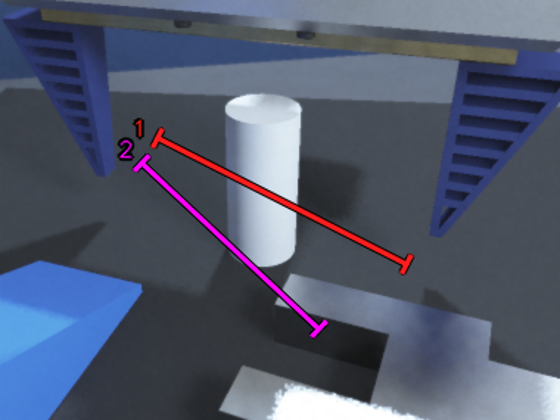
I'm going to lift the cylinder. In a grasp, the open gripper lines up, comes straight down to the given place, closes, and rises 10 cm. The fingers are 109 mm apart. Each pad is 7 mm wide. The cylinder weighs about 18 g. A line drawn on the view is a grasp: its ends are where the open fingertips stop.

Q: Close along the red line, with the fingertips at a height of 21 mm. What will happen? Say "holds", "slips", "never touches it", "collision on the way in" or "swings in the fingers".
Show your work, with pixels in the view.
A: Open fingertips: (157, 138) and (406, 264)
Way in: clear.
The fingers overlap it by 30 mm from their tips.
Width at the pads: 21 mm
Once gripped, the pads press on it head-on.
Weight: about 18 g
Center of mass: (262, 181), 1 mm horizontally from the middle of where it's gripped
The pads can hold that.
Answer: holds
